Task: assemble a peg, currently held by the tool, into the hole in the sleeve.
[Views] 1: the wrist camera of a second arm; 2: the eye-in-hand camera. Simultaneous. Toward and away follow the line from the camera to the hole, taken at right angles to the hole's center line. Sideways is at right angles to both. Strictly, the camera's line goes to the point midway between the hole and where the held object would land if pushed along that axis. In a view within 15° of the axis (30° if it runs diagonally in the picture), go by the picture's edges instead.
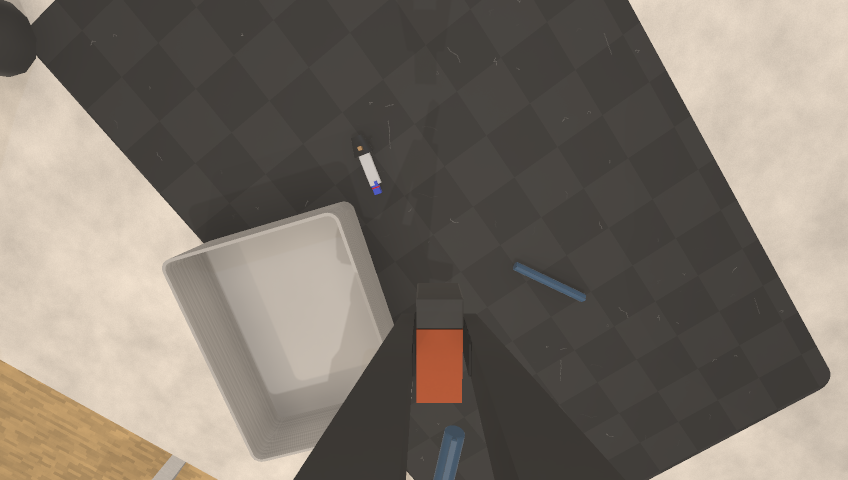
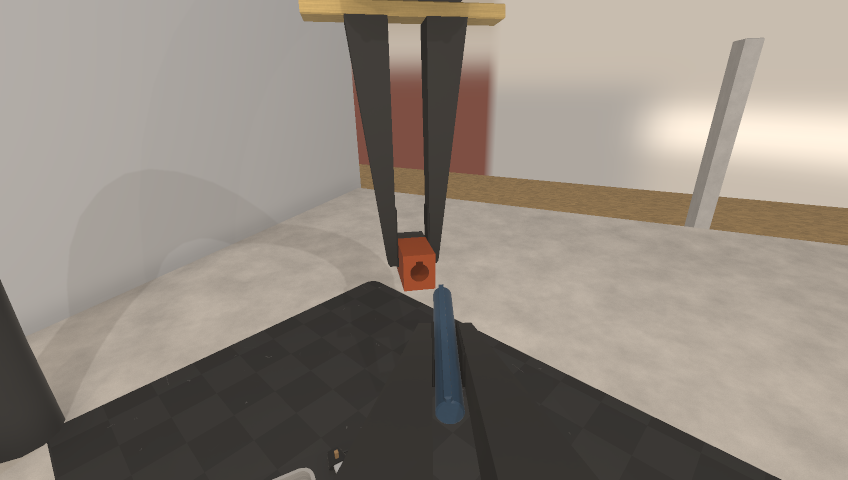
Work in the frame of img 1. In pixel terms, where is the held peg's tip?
(455,431)

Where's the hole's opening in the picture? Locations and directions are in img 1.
(438,388)

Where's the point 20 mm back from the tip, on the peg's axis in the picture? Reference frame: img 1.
(444,477)

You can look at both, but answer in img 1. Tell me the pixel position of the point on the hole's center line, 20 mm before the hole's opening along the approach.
(438,439)

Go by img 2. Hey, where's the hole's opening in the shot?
(419,272)

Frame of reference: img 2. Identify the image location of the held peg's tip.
(442,294)

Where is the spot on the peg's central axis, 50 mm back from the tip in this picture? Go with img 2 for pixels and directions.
(447,367)

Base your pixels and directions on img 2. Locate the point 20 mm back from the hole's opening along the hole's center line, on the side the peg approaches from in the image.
(427,291)

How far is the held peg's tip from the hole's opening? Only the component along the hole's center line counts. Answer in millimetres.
18.7 mm

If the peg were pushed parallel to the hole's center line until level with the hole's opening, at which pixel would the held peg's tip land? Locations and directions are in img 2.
(433,277)

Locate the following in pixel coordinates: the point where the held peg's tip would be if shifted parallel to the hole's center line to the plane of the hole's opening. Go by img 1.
(455,384)

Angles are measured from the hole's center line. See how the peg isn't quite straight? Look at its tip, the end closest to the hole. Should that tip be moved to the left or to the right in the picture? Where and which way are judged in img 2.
Left

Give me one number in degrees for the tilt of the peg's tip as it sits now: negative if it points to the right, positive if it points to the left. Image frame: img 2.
-10°

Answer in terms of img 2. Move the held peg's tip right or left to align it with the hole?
Left

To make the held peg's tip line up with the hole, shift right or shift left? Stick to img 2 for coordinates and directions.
Left

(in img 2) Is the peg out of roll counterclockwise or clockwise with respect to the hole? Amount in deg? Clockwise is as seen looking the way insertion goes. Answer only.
Counterclockwise, 7°

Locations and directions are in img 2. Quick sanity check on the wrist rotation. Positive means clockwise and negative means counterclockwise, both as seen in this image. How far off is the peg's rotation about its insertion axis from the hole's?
-7°

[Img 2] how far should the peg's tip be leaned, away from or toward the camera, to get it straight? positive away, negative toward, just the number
-5°

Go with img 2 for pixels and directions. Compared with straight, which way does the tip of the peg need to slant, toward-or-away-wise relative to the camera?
Toward the camera

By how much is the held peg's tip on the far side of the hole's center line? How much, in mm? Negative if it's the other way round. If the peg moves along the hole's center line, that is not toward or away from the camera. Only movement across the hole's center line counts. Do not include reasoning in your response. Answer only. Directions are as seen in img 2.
5.0

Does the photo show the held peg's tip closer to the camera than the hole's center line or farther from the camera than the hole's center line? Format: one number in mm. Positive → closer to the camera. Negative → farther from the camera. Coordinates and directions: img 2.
-5.0

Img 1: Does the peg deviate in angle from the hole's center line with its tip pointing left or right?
Right

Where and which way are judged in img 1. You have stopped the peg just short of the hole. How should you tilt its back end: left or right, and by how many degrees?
Right, 11°
